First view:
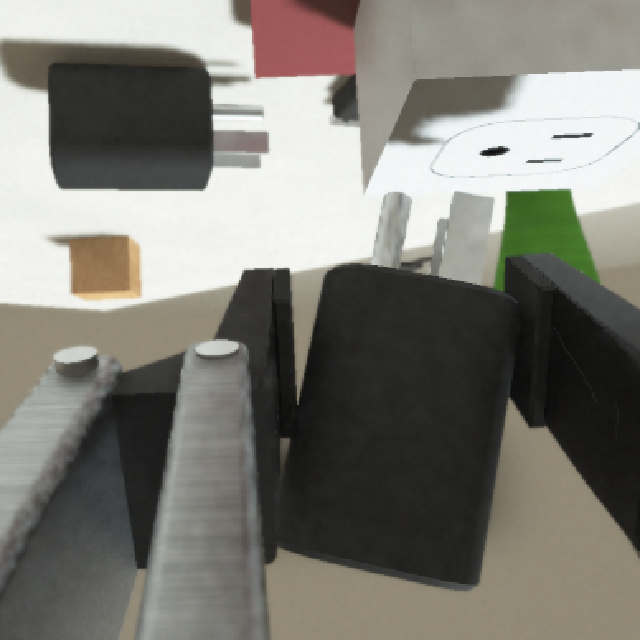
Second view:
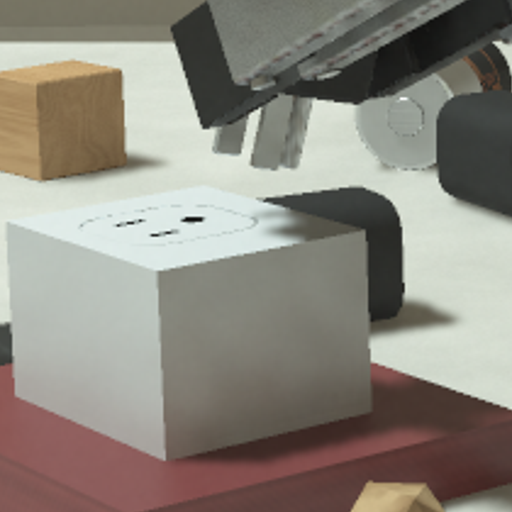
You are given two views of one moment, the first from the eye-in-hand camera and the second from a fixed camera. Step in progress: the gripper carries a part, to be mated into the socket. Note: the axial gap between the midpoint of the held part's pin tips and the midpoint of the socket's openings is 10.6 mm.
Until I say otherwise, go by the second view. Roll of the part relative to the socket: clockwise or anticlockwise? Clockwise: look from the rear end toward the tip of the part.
Anticlockwise
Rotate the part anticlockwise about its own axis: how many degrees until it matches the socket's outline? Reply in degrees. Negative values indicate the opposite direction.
-3
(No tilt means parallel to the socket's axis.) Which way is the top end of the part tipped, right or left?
It's tipped right.
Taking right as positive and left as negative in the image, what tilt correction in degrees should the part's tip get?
14°
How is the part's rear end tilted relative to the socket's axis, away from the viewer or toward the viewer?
Away
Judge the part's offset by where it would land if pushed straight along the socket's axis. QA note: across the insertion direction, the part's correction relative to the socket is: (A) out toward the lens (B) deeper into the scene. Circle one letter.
A
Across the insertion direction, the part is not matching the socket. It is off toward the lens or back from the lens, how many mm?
Back from the lens, 4.2 mm.
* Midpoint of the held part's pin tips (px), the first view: (433, 202)
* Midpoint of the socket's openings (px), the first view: (528, 150)
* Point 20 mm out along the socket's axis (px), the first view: (537, 262)
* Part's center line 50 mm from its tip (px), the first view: (377, 507)
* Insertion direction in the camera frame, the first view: [-0.04, -0.99, 0.10]
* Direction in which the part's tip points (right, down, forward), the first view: [0.21, -0.96, 0.17]
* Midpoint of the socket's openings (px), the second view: (168, 224)
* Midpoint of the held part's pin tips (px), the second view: (264, 164)
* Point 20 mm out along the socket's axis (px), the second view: (164, 126)
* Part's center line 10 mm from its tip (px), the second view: (274, 115)
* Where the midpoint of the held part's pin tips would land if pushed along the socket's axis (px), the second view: (266, 215)
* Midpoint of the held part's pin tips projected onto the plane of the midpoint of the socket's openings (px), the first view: (429, 140)
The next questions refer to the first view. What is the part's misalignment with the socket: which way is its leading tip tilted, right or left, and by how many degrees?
Right, 13 degrees
